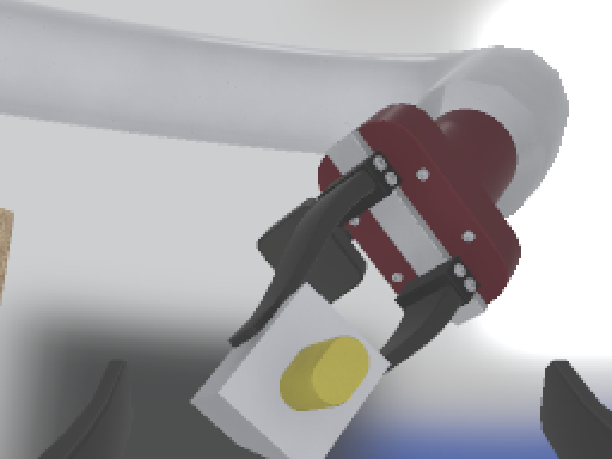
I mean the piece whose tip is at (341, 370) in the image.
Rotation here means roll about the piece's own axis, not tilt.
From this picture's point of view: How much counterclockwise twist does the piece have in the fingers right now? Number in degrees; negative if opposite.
+8
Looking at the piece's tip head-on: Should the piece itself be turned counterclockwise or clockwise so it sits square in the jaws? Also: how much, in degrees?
8° clockwise
